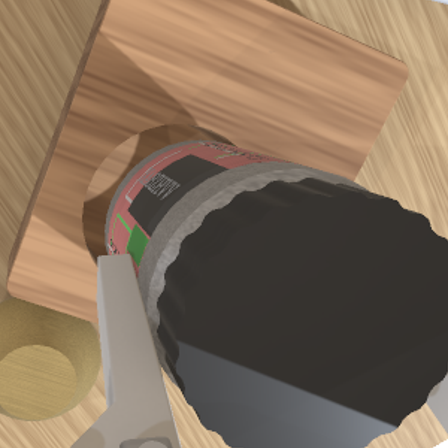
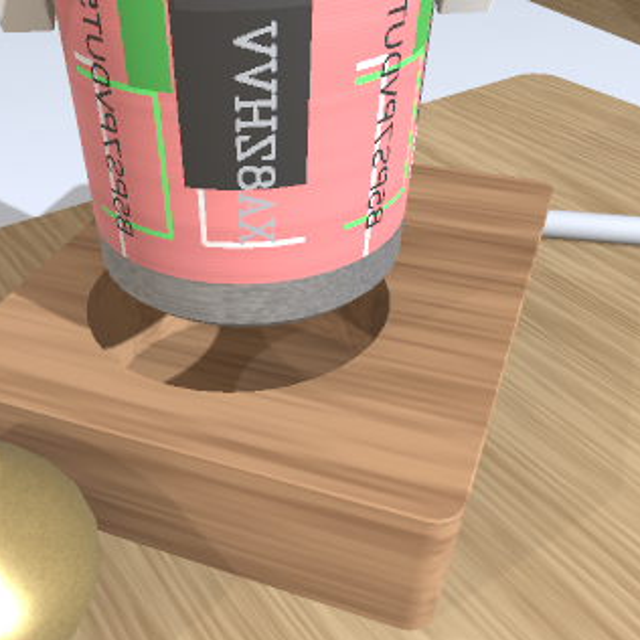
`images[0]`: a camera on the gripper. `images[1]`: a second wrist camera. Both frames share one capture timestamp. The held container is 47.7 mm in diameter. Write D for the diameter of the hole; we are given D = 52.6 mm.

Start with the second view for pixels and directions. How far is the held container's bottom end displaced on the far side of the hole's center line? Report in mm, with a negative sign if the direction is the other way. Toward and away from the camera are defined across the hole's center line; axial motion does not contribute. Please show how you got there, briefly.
The second view: leading end at (250, 248), hole at (237, 294)
The first view: leading end at (190, 228), hole at (172, 217)
Let g be the gap along the axis, d the offset away from the second view's camera, and s the offset to the right in the second view
s ≈ 2.4 mm
In the second view it looks 7.3 mm out along the axis: 0.84 g + 0.54 d - 0.01 s = 7.3
In the first view it looks 5.5 mm out along the axis: 0.34 g - 0.64 d + 0.69 s = 5.5
Solving: g = 9.4 mm, d = -1.0 mm
So: -1.0
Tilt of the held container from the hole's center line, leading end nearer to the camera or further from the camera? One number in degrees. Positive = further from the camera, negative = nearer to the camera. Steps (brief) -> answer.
If it were straight, the held container would be seen about 61° from end-on
It's seen about 60° from end-on
Its back end leans 61 - 60 = 1° nearer to the camera, so its leading end points further from the camera
So: 1
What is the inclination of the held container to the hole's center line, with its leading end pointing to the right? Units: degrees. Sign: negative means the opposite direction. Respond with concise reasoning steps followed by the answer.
Leading end at (250, 248)
30 mm back along its center line: (245, 41)
If it were straight, that would be at (245, 41)
The difference has a component of 0.1 px to the right
At about 7.51 px/mm, that's 0.1 / 7.51 = 0.0 mm
Its back end leans asin(0.0 / 30) = 0° that way
So: 0
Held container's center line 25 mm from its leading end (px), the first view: (222, 255)
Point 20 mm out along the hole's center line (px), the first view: (193, 234)
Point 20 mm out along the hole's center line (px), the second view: (232, 181)
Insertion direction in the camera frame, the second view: [0.03, 0.68, 0.74]
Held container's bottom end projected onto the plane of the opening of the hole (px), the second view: (251, 297)
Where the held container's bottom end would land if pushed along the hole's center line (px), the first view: (180, 220)
